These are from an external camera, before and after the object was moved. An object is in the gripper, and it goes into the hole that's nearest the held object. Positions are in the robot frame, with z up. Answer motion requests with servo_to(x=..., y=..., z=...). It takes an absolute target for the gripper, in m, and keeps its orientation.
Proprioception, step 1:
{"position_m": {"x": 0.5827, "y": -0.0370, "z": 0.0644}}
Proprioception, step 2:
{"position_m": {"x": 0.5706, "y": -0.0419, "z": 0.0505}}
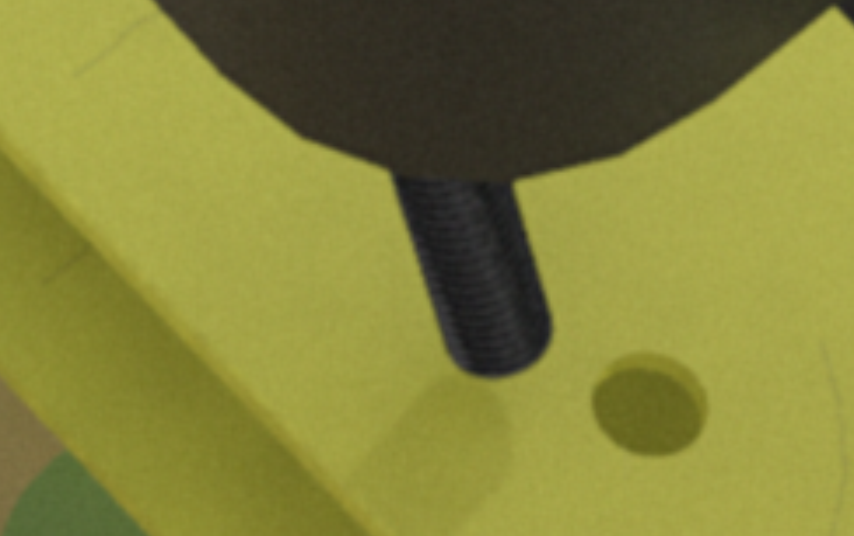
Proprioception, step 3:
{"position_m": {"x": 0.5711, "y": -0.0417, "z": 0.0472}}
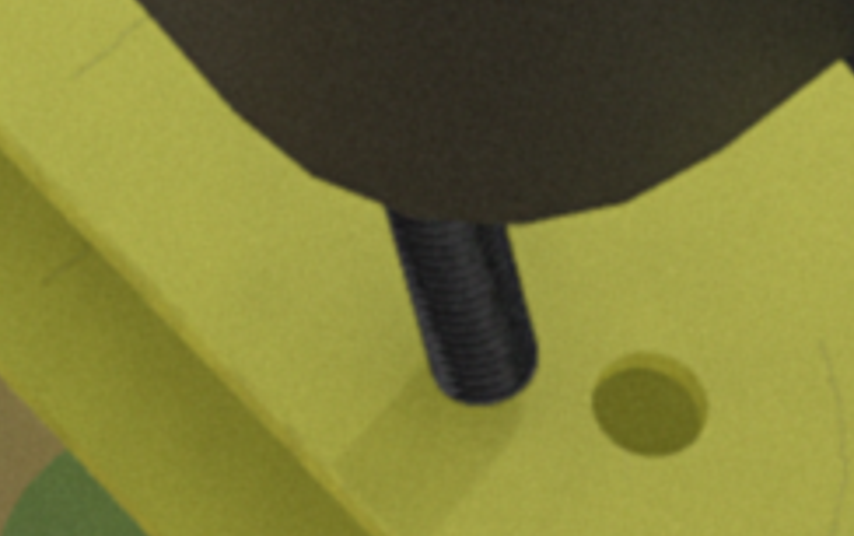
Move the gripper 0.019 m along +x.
servo_to(x=0.5901, y=-0.0417, z=0.0472)
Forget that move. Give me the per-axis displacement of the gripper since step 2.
{"x": 0.0005, "y": 0.0002, "z": -0.0033}
